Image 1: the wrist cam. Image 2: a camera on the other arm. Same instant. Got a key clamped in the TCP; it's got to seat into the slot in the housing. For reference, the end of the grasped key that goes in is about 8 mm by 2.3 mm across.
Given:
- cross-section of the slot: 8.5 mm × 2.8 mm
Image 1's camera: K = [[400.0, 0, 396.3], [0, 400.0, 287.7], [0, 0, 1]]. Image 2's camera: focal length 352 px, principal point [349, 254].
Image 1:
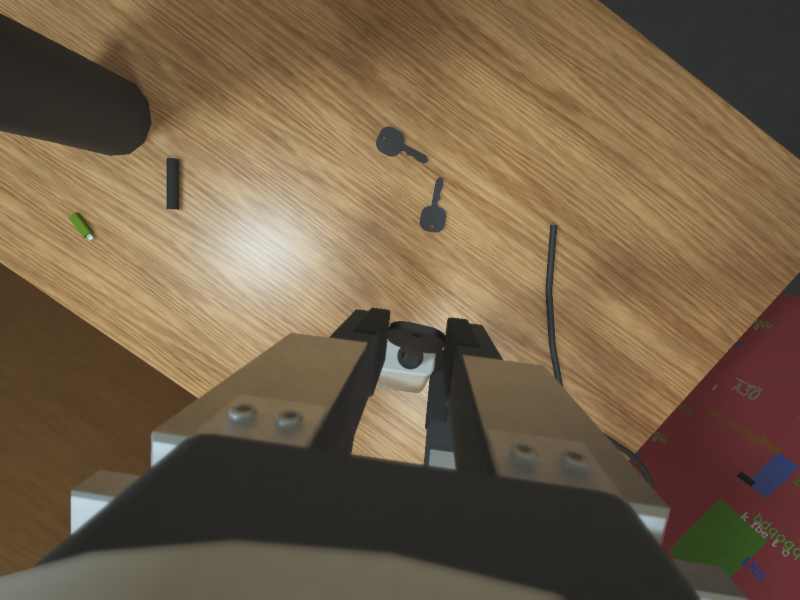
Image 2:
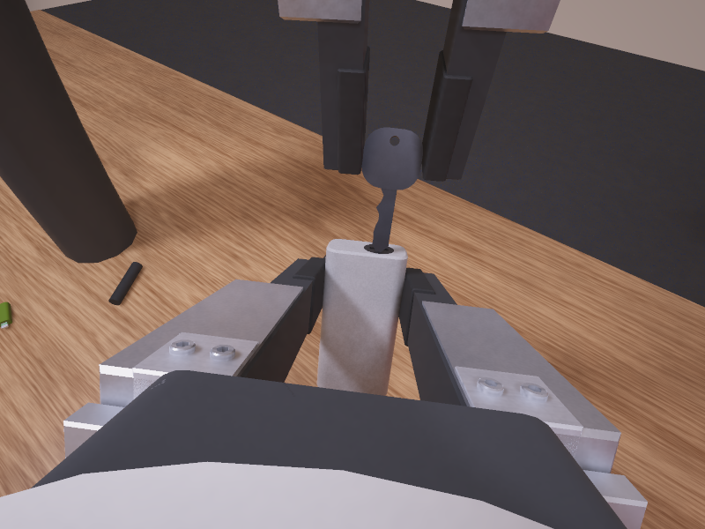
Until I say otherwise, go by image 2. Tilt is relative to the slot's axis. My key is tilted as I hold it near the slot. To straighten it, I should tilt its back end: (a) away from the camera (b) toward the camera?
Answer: b
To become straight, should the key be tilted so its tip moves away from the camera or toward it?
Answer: It should be tilted so its tip moves away from the camera.
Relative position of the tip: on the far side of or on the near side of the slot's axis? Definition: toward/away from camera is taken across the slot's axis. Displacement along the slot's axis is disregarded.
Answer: Near side
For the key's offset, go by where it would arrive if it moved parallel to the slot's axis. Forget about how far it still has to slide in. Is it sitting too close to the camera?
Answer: Yes
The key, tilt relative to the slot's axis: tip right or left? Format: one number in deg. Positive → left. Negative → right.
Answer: 1
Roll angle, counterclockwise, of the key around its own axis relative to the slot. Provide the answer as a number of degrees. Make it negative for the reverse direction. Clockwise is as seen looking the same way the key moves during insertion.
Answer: -5
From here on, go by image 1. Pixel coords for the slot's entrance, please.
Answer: [410, 356]
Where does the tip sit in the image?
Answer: [409, 364]
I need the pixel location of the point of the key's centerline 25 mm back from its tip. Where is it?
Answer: [413, 348]
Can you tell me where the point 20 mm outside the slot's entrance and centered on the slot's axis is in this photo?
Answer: [411, 347]
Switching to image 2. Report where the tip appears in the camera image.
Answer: [378, 251]
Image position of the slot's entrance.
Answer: [378, 248]
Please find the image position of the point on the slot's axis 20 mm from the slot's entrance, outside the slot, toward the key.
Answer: [384, 205]
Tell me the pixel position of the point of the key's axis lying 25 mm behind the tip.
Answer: [386, 195]
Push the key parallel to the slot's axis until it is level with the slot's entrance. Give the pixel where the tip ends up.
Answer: [378, 251]
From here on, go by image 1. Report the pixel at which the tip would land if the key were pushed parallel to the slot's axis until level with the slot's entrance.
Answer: [408, 364]
